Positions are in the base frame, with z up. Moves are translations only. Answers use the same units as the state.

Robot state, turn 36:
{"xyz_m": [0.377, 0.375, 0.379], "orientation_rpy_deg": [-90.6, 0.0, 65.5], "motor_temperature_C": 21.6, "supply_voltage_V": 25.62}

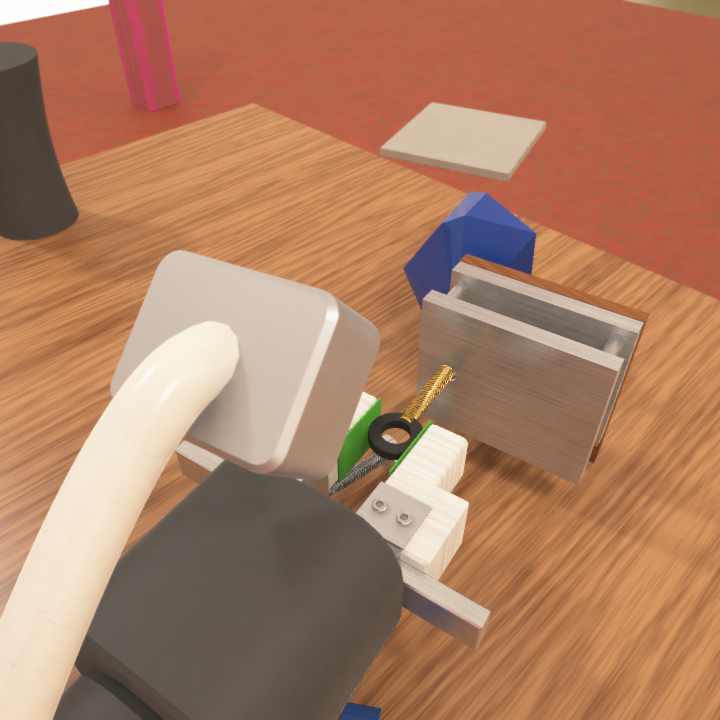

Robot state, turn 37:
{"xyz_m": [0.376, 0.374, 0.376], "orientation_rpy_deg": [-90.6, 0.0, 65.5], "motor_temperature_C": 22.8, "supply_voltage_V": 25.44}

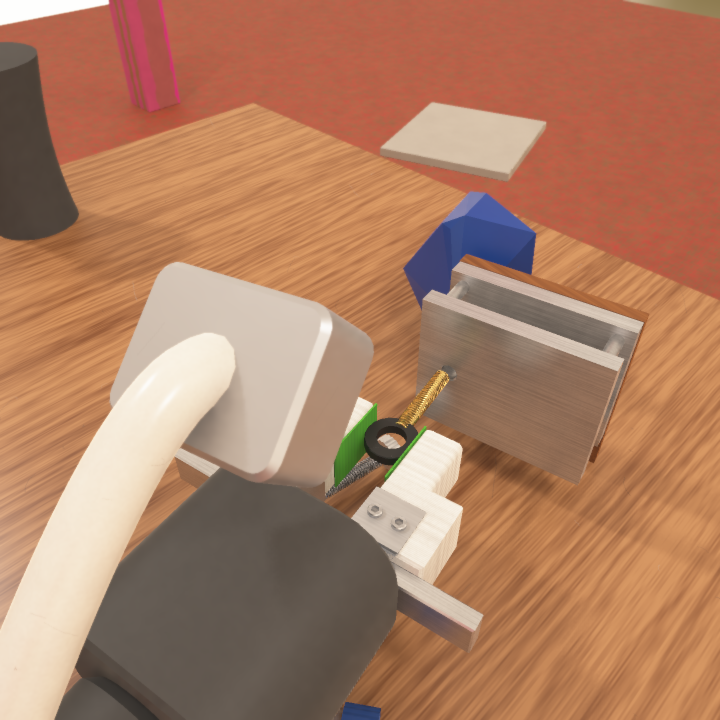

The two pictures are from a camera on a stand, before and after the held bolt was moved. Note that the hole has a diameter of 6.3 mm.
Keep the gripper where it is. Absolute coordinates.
[0.376, 0.374, 0.376]
